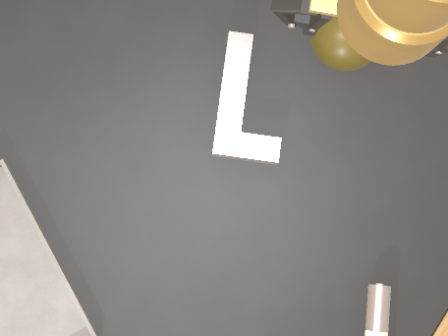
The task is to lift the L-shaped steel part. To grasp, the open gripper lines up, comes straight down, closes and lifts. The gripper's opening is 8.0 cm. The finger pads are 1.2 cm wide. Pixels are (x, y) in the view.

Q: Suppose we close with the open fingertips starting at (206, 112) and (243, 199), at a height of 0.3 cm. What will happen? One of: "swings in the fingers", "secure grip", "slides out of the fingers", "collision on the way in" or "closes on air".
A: slides out of the fingers
